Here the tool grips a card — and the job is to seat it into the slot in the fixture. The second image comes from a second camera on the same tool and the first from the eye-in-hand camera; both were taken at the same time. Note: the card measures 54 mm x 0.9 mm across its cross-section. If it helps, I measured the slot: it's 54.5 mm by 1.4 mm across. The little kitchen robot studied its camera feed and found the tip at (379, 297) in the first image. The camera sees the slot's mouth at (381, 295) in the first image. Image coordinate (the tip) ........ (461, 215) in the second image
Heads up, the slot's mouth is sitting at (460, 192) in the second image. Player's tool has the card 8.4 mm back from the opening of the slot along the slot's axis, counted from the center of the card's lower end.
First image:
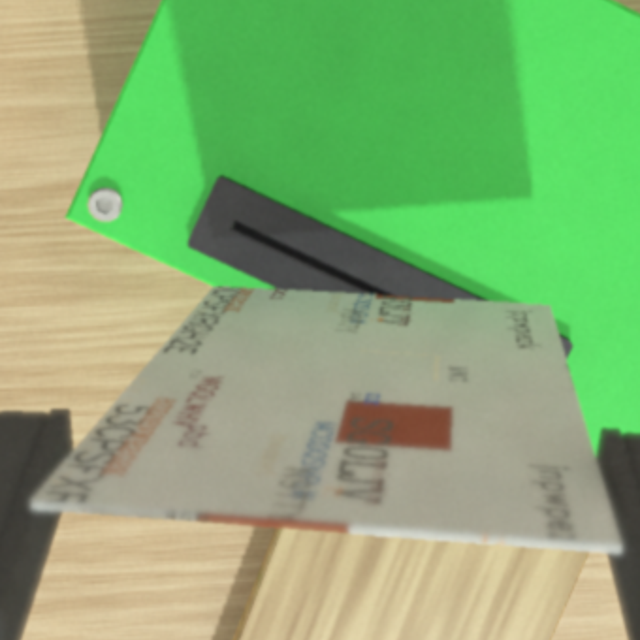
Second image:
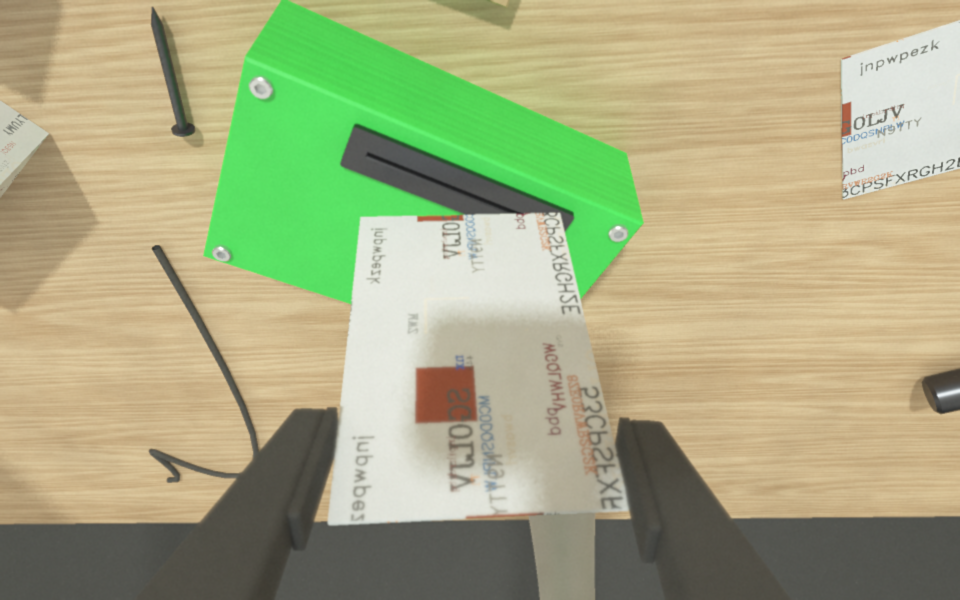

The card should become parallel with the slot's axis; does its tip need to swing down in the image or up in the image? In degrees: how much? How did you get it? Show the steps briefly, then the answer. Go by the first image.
Tip at (379, 297)
50 mm back along its center line: (353, 398)
If it were straight, that would be at (389, 405)
The difference has a component of 6.4 px up in the image
At about 7.94 px/mm, that's 6.4 / 7.94 = 0.8 mm
Its tail end leans asin(0.8 / 50) = 1° that way, so its tip points down in the image
Answer: Up, 1°
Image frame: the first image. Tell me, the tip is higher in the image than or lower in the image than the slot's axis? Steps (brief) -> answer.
Tip at (379, 297), slot at (381, 295)
Gap along the axis ≈ 8.4 mm
Pushed straight in, it lands at (378, 284)
Its miss has a component of 10.7 px up in the image
Scale that way ≈ 5.79 px/mm
Offset = 10.7 / 5.79 = 1.8 mm
Answer: Higher
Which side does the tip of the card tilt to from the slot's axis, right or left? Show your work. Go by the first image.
Tip at (379, 297)
50 mm back along its center line: (353, 398)
If it were straight, that would be at (389, 405)
The difference has a component of 36.6 px left
At about 8.34 px/mm, that's 36.6 / 8.34 = 4.4 mm
Its tail end leans asin(4.4 / 50) = 5° that way, so its tip points right
Answer: Right
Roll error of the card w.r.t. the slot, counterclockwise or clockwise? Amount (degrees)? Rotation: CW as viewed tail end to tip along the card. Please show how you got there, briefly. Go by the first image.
Across its tip, its midline runs from (222, 288) to (540, 306)
Matched to the slot, that would run from (236, 227) to (523, 368)
So it's rolled about 24° counterclockwise
Answer: Counterclockwise, 24°
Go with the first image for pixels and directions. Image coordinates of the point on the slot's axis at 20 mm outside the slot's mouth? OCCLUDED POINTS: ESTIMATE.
(384, 329)
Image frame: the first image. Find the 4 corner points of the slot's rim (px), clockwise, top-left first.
(240, 225), (522, 357), (519, 364), (237, 232)
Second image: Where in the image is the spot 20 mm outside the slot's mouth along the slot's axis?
(457, 238)
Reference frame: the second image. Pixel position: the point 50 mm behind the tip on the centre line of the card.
(470, 359)
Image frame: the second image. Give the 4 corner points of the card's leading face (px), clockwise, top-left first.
(365, 216), (554, 212), (554, 215), (366, 219)
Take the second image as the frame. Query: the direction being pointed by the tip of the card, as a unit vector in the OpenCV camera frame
[-0.06, -0.72, 0.69]
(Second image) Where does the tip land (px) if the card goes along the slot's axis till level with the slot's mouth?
(462, 197)
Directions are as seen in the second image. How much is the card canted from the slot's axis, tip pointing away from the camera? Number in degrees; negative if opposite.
0
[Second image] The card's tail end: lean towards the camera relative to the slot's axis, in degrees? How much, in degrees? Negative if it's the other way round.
0
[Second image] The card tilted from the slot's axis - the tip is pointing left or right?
Left
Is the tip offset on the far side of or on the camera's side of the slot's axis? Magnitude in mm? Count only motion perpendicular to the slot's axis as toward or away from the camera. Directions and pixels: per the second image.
Far side, 1.8 mm
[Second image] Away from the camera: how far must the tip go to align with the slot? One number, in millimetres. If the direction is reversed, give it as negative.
-1.8
